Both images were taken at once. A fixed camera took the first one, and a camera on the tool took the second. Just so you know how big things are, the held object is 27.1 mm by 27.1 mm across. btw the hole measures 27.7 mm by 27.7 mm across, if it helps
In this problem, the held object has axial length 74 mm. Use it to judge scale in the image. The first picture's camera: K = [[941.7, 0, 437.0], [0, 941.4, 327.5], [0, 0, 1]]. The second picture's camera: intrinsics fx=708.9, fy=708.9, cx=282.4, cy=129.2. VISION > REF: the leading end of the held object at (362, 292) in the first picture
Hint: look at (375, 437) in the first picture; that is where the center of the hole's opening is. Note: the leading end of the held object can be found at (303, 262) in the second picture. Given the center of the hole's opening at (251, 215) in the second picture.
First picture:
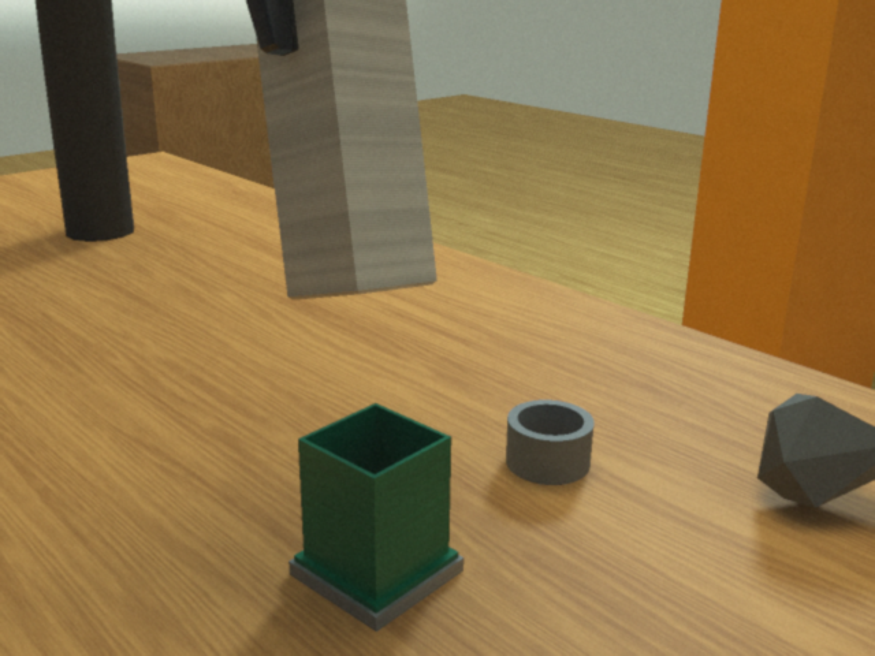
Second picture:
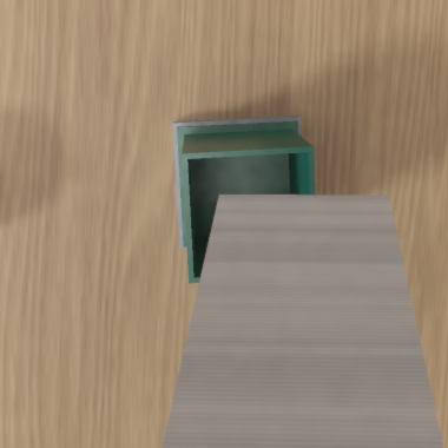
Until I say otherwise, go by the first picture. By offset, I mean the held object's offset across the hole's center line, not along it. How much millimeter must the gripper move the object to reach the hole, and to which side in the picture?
3 mm to the right

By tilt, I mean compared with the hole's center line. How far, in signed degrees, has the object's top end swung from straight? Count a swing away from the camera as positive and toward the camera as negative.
+19°

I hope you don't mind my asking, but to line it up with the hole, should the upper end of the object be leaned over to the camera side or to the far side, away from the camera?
Camera side

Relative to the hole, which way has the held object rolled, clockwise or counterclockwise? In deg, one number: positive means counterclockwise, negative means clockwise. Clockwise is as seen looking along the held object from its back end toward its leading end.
-1

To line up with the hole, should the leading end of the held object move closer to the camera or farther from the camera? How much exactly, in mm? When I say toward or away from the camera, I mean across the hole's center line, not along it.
Farther, 5 mm

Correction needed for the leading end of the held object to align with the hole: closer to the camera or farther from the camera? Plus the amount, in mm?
Farther, 5 mm
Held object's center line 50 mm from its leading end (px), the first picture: (340, 94)
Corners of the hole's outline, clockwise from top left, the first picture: (304, 438), (375, 405), (445, 436), (374, 474)
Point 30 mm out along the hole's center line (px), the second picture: (263, 250)
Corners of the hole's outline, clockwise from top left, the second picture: (187, 159), (308, 152), (312, 269), (193, 278)
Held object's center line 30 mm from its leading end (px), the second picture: (302, 396)
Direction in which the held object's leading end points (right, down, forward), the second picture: [0.03, -0.41, 0.91]
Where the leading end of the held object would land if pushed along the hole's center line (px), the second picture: (274, 205)
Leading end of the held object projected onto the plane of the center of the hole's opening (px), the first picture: (365, 447)

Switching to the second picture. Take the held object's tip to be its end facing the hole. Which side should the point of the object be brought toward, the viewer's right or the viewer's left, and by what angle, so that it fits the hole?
The viewer's left, 8°

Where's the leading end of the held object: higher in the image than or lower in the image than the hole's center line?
Higher

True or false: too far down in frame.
False
